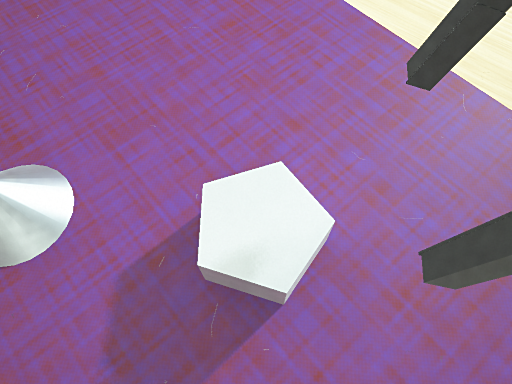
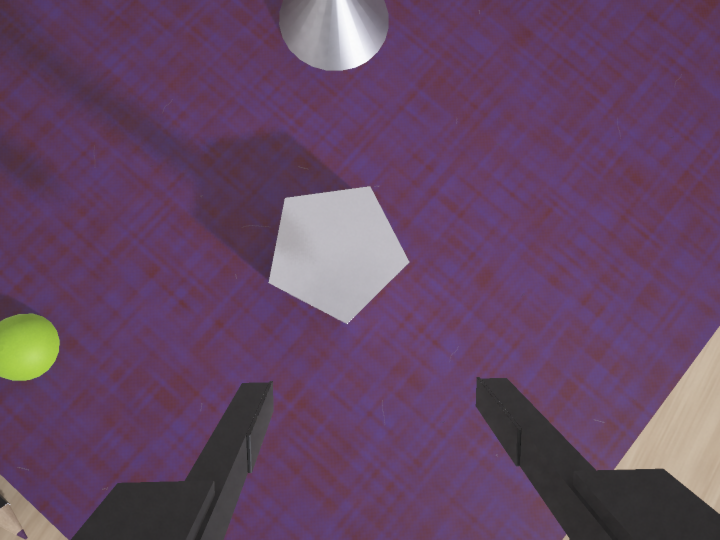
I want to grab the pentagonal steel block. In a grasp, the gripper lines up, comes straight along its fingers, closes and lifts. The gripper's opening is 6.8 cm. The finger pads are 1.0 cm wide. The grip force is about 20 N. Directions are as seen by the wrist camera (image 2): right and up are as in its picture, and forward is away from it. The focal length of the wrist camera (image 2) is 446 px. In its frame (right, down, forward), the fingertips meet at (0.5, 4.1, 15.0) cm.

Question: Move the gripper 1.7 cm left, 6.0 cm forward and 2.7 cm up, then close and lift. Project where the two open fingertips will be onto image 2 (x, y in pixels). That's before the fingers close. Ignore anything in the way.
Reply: (260, 301) and (406, 299)

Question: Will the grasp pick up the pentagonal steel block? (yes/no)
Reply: no
